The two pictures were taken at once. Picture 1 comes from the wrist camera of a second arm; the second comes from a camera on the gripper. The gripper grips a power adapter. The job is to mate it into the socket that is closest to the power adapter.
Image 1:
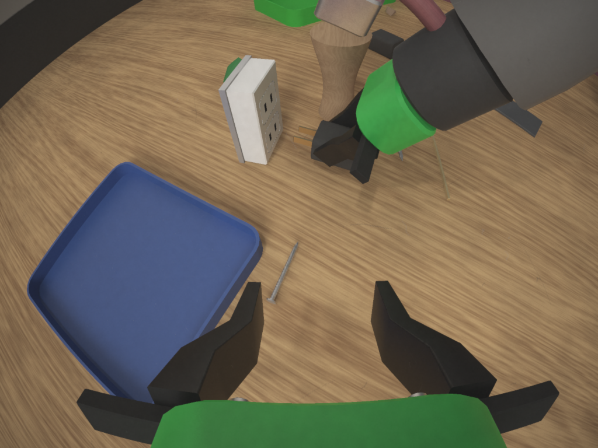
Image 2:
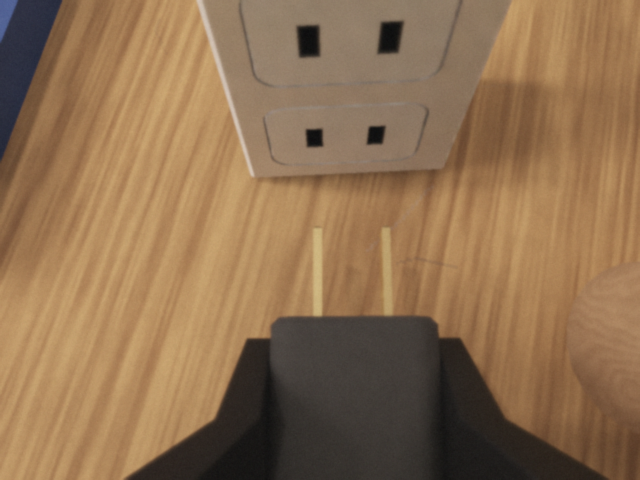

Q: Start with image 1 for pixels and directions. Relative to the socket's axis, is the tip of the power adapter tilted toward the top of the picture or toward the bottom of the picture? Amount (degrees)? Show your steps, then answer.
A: Tip at (296, 133)
20 mm back along its center line: (318, 139)
If it were straight, that would be at (319, 137)
The difference has a component of 2.1 px toward the bottom of the picture
At about 1.19 px/mm, that's 2.1 / 1.19 = 1.8 mm
Its tail end leans asin(1.8 / 20) = 5° that way, so its tip points toward the top of the picture
So: 5 degrees up
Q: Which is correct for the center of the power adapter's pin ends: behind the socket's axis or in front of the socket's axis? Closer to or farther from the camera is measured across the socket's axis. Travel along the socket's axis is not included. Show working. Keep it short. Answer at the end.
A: Image 1: tip at (296, 133), socket at (272, 131)
Image 2: tip at (351, 229), socket at (345, 136)
Let g be the gap along the axis, d the offset away from image 1's camera, and s the offset downward in image 1
s ≈ -1.9 mm
In image 1 it looks 19.4 mm out along the axis: 0.95 g + 0.32 d = 19.4
In image 2 it looks 0.0 mm across the axis (right is positive): 0.66 d - 0.76 s = 0.0
Solving: g = 21.2 mm, d = -2.2 mm
So: In front
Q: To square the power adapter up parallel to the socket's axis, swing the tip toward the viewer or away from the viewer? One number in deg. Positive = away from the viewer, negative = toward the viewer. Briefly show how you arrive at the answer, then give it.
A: If it were straight, the power adapter would be seen about 76° from end-on
It's seen about 78° from end-on
Its tail end leans 78 - 76 = 2° away from the viewer, so its tip points toward the viewer
So: 2
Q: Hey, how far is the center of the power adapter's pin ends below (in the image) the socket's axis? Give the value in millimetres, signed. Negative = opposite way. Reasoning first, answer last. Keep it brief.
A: Tip at (296, 133), socket at (272, 131)
Gap along the axis ≈ 21.2 mm
Pushed straight in, it lands at (272, 129)
Its miss has a component of 2.2 px toward the top of the picture
Scale that way ≈ 1.15 px/mm
Offset = 2.2 / 1.15 = 1.9 mm
So: -1.9
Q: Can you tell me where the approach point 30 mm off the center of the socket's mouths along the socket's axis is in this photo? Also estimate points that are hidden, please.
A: (306, 137)
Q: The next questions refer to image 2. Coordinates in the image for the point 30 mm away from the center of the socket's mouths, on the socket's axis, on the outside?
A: (353, 278)
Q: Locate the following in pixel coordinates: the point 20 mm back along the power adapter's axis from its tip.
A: (352, 335)
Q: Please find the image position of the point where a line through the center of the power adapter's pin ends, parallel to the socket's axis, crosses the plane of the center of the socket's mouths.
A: (345, 130)
